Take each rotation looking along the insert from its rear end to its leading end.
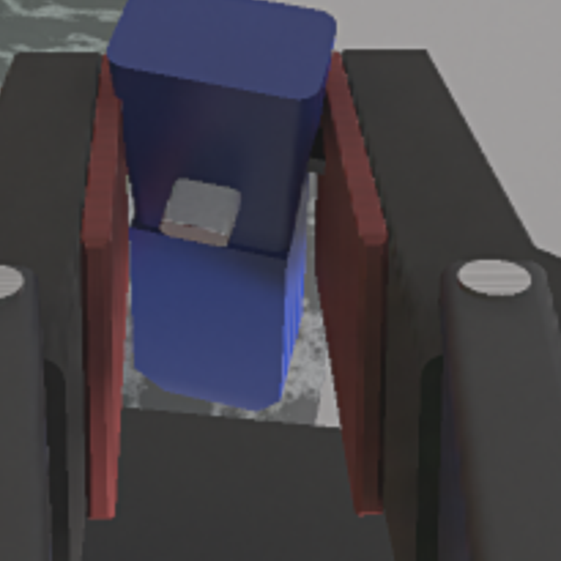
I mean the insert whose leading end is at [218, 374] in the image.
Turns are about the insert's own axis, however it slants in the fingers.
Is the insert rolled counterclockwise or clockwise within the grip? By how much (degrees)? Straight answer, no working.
15° clockwise
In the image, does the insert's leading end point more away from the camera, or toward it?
Away
